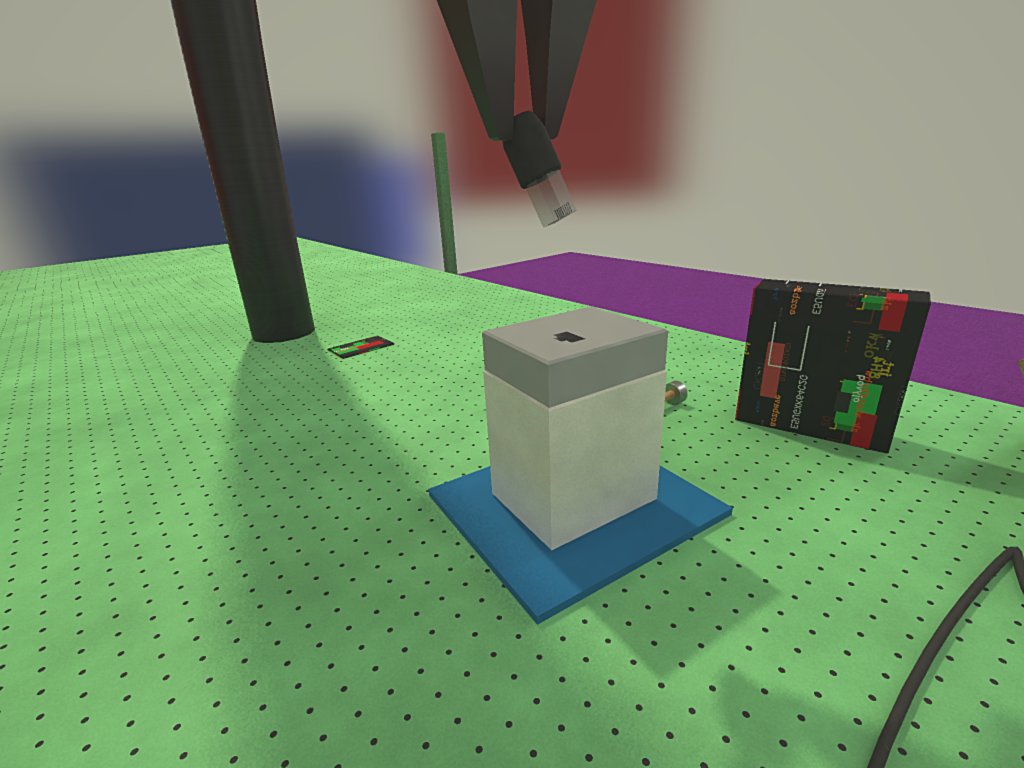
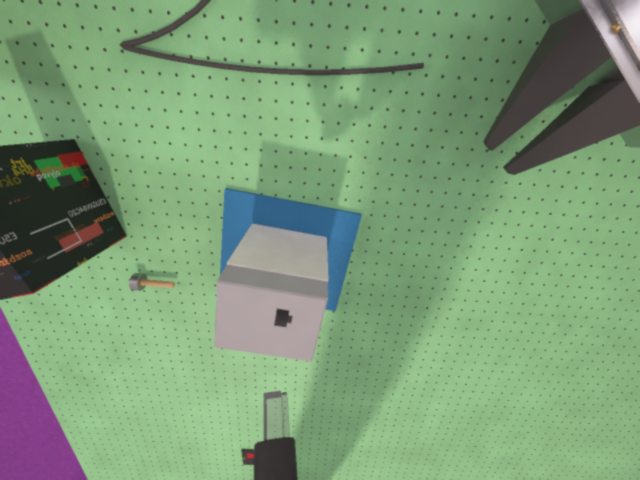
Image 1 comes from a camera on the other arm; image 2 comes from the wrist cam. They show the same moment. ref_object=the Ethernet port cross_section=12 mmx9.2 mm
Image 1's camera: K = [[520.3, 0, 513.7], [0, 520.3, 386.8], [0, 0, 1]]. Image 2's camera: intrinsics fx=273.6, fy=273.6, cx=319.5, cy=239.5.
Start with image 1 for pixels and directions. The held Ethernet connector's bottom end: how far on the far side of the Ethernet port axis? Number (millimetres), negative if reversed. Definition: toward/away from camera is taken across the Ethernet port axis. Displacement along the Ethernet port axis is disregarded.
0

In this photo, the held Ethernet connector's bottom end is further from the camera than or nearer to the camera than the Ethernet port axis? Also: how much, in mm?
0 mm

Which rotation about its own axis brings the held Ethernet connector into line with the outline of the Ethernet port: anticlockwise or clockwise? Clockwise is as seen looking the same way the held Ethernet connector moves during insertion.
clockwise

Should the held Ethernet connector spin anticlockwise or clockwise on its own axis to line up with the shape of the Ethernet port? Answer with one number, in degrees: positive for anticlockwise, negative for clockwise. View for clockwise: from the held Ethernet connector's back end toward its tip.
-11

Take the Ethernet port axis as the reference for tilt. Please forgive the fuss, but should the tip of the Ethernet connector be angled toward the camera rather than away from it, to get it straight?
No

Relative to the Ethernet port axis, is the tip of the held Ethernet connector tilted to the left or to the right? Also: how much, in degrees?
24° right

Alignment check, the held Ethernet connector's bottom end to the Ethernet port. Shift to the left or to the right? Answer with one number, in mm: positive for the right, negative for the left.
+3

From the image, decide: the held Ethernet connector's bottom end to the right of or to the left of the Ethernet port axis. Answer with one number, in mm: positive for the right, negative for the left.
-3
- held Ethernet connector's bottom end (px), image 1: [559, 219]
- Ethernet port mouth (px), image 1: [569, 336]
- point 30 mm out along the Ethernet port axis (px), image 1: [568, 257]
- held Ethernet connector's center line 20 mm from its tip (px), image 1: [535, 164]
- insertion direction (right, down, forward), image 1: [0.05, 0.91, 0.40]
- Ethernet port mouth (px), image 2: [281, 318]
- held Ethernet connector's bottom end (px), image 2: [273, 395]
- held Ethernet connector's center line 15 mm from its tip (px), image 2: [274, 440]
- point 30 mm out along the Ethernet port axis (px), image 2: [272, 363]
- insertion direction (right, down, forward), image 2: [0.01, -0.41, 0.91]
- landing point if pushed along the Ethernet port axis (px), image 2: [286, 321]
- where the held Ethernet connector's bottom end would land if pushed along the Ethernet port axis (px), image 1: [561, 337]

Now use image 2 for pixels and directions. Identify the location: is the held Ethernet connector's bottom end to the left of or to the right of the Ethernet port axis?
right

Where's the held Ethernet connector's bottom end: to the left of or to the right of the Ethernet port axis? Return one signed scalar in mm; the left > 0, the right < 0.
-3
